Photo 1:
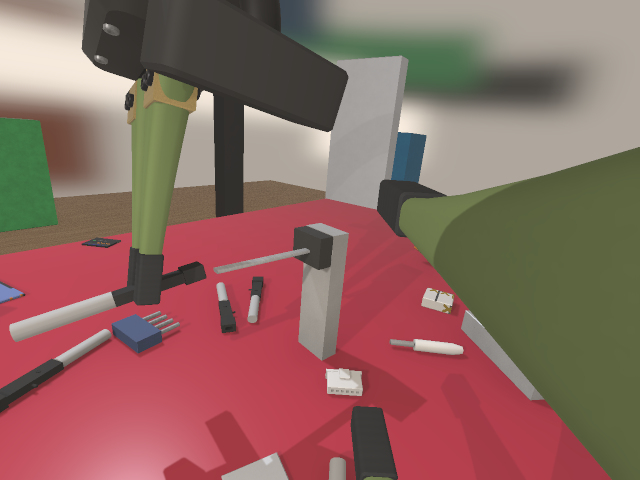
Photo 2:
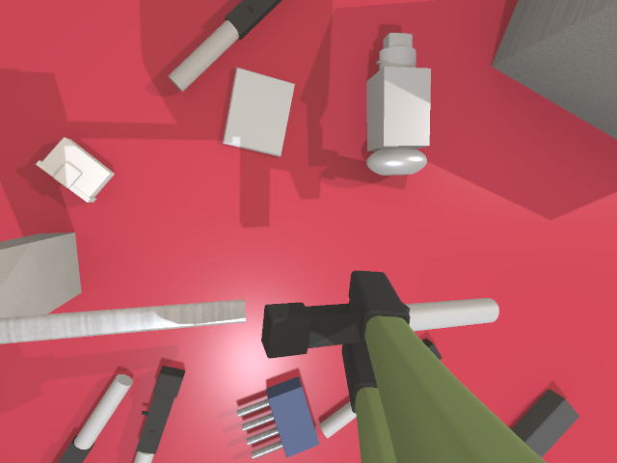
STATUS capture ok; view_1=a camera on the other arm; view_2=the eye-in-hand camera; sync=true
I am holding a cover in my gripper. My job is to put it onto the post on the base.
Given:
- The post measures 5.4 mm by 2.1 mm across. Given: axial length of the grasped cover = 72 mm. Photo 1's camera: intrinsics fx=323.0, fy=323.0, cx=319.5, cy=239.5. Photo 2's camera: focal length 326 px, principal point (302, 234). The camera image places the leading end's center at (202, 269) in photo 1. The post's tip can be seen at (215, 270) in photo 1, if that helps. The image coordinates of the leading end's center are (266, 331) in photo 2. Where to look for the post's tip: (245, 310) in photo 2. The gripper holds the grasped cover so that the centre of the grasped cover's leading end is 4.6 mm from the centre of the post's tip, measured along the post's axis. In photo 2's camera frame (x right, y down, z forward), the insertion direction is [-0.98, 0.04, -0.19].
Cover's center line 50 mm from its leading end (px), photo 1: (82, 309)
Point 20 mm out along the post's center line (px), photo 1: (173, 280)
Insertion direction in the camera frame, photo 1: [0.75, -0.15, 0.65]
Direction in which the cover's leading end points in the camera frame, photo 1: [0.79, -0.29, 0.54]
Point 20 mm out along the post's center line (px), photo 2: (329, 303)
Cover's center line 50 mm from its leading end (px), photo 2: (433, 315)
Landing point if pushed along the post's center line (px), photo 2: (246, 333)
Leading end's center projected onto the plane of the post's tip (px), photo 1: (211, 267)

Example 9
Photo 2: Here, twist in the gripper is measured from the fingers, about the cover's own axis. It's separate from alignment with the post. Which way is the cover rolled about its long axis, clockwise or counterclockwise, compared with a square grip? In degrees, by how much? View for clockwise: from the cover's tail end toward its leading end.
Counterclockwise, 1°

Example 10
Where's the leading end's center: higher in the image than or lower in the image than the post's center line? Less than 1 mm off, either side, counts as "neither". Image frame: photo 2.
Lower

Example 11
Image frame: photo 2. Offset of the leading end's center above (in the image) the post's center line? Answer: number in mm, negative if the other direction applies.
-5

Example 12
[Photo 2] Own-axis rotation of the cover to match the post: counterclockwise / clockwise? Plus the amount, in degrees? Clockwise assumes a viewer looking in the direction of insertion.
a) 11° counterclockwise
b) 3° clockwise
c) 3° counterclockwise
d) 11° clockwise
d

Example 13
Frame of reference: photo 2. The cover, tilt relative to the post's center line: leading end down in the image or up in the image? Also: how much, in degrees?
0°

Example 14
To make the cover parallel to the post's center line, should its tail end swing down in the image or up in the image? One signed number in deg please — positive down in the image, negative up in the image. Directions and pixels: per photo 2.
0

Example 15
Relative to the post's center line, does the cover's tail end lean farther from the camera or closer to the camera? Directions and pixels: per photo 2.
Farther

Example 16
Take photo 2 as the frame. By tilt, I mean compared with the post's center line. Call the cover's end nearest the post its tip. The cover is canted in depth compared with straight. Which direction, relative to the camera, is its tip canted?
Toward the camera

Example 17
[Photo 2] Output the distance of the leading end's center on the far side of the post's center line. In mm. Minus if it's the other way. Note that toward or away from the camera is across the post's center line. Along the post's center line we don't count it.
2

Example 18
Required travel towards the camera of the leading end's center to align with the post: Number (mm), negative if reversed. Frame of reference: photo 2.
2

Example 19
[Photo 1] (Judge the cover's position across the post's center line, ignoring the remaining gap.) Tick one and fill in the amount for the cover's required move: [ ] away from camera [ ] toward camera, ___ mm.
Toward camera, 5 mm

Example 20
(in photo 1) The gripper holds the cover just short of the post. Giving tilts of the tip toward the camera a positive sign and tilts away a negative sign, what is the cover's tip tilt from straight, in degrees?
+8°

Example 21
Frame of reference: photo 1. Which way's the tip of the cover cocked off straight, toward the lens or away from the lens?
Toward
